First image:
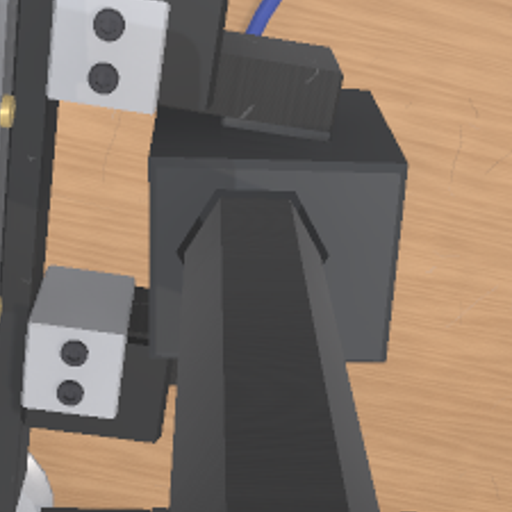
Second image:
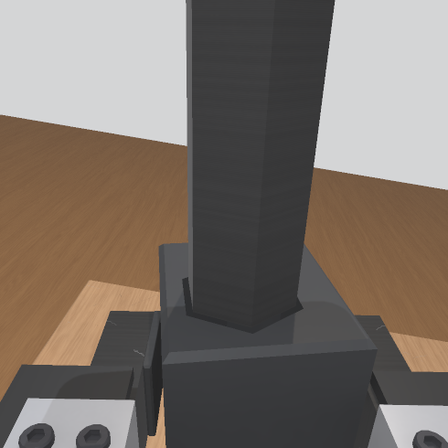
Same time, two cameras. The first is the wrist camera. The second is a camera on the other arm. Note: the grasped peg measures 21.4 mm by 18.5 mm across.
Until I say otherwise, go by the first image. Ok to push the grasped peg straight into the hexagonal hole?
Yes. It's lined up and straight, so slide it straight in.

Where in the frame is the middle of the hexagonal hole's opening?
[252, 254]

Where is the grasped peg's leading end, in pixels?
[252, 254]

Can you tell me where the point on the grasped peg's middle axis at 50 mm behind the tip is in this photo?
[266, 418]

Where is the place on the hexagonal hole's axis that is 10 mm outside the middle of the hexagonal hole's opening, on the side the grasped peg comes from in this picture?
[254, 279]

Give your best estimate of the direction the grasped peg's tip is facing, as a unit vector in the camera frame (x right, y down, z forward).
[-0.02, -0.47, 0.88]

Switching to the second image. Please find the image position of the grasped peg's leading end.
[239, 292]

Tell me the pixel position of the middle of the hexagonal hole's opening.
[239, 293]

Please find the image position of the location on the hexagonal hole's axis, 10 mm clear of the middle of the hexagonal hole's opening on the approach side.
[242, 245]

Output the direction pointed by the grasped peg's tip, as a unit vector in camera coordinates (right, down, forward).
[-0.01, 0.89, 0.46]

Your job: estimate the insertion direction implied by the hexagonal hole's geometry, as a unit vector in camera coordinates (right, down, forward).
[-0.01, 0.89, 0.46]

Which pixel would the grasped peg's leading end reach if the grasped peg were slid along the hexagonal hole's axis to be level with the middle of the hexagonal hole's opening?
[239, 293]

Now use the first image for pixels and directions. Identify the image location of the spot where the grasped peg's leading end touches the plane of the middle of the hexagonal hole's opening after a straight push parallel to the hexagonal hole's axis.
[252, 254]
